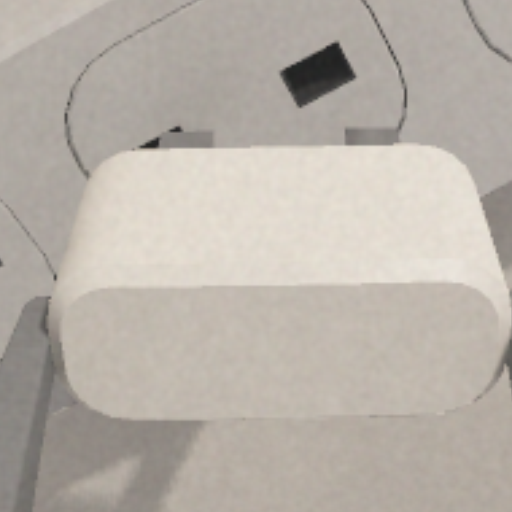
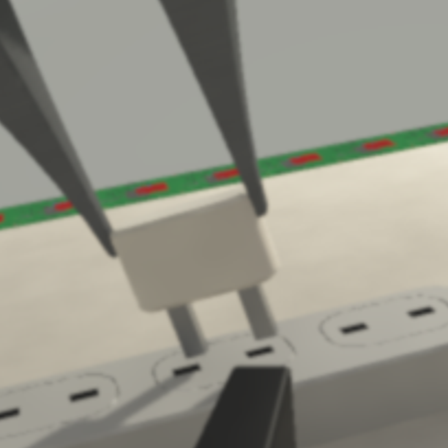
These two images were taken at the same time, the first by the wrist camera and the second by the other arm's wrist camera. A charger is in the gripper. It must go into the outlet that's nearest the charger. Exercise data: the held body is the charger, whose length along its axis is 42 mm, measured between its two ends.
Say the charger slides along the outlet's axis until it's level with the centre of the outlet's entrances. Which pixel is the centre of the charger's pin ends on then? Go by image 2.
[235, 361]
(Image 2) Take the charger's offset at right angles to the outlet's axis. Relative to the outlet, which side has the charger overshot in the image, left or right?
Right
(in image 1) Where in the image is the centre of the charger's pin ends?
[279, 142]
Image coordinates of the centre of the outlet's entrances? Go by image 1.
[239, 116]
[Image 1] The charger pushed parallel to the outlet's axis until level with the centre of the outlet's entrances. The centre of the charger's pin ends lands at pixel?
[272, 123]
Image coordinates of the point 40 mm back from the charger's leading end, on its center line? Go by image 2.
[181, 214]
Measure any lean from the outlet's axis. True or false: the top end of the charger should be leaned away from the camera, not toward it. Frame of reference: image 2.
False
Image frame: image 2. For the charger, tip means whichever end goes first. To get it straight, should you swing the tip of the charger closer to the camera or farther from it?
farther
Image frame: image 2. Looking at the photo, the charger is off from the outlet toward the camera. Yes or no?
Yes
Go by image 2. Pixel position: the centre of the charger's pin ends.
[232, 345]
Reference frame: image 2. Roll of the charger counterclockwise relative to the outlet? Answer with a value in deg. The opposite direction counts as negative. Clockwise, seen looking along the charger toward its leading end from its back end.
-26
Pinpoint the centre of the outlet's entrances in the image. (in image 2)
[223, 360]
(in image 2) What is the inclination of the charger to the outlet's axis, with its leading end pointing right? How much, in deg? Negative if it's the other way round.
9
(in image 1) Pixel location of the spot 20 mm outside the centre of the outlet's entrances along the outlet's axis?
[266, 201]
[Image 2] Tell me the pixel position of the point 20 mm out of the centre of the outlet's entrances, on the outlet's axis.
[209, 297]
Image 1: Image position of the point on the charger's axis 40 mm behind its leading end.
[279, 342]
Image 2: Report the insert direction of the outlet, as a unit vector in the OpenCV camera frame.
[0.12, 0.88, 0.45]
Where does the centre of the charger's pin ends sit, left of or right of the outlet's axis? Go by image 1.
right
